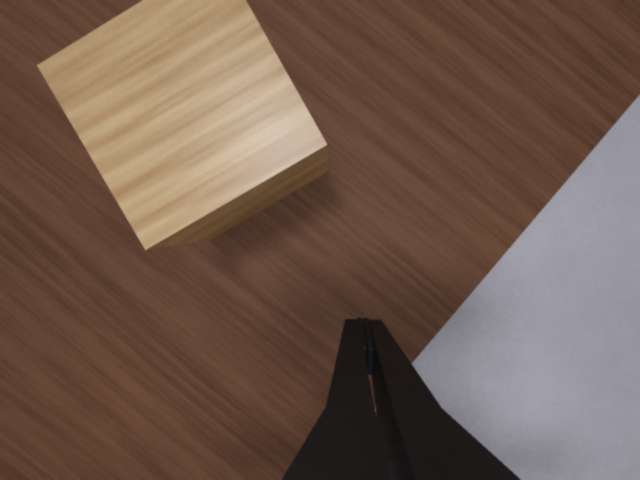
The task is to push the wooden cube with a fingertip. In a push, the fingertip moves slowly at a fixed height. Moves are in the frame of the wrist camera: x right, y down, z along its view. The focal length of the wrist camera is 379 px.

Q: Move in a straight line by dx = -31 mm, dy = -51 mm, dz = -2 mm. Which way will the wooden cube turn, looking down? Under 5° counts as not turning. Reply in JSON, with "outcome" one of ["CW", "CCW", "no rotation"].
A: {"outcome": "CCW"}
